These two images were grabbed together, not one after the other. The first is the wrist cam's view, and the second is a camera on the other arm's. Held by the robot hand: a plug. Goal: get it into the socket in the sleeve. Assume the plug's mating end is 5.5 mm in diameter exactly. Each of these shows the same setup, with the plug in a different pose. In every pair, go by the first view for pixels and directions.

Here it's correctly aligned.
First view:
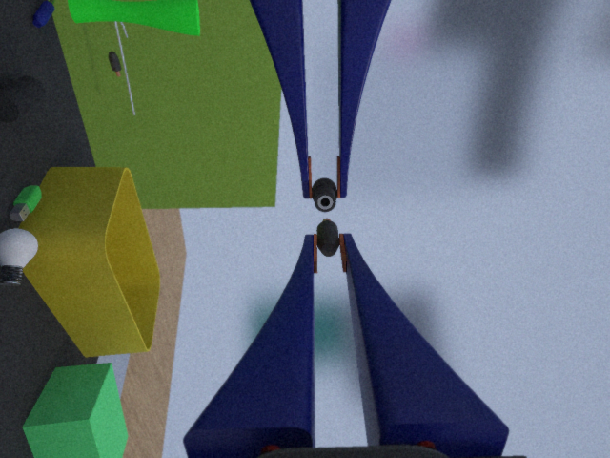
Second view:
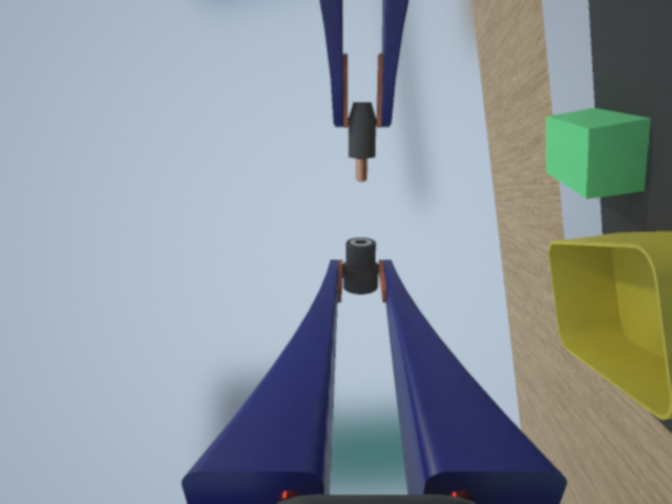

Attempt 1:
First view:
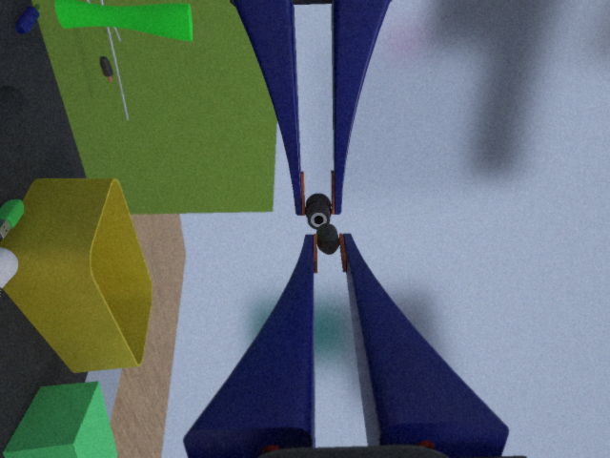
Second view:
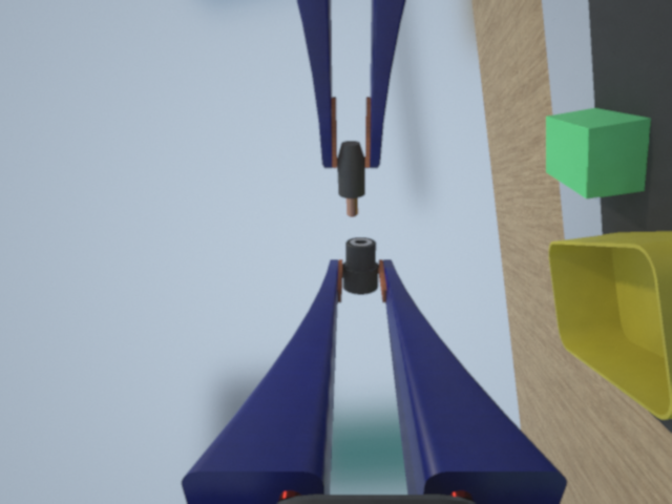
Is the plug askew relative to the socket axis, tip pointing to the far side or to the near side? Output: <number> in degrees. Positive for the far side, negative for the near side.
9.0

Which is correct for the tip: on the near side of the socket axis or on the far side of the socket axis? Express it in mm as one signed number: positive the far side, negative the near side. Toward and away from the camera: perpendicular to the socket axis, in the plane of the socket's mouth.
-1.3

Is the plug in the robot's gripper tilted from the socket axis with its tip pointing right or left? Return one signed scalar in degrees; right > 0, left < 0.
-1.8

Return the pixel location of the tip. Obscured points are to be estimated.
[325, 227]

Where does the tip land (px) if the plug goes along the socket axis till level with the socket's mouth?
[325, 217]

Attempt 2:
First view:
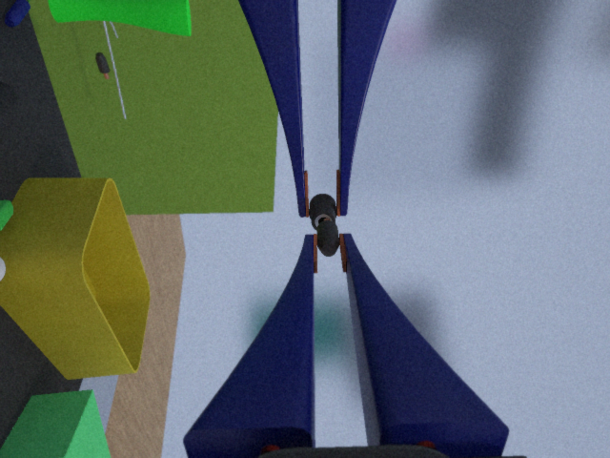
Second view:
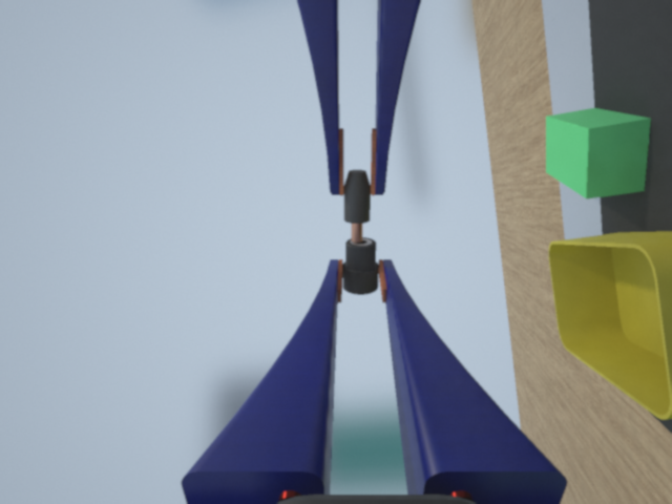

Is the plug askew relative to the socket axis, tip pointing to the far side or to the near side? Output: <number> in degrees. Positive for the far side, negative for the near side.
0.0

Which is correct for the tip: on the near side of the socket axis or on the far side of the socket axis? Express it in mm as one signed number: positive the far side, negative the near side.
-0.1

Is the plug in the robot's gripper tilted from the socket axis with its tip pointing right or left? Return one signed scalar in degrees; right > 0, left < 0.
0.0

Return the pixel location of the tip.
[326, 221]

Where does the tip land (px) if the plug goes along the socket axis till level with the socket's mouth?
[326, 221]
